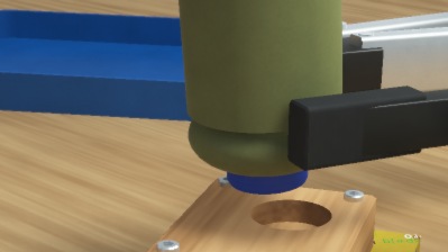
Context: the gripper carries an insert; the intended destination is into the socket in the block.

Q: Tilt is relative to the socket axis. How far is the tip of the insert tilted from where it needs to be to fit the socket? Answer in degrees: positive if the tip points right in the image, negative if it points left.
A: +3°

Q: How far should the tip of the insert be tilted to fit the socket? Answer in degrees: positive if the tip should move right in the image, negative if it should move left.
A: -3°

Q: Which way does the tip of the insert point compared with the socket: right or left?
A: Right

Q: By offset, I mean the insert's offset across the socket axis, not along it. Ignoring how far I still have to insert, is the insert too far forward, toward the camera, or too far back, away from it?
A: It's too far forward.

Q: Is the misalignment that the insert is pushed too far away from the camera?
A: No

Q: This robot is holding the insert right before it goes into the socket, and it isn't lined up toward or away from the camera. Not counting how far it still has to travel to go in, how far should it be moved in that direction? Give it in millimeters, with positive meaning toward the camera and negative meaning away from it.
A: -2 mm

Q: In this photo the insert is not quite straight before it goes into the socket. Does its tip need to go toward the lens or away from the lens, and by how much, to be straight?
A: Toward the lens, 3°

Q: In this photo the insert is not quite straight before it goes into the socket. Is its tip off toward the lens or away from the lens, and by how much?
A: Away from the lens, 3°

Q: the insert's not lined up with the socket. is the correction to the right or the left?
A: to the right

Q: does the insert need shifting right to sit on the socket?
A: yes
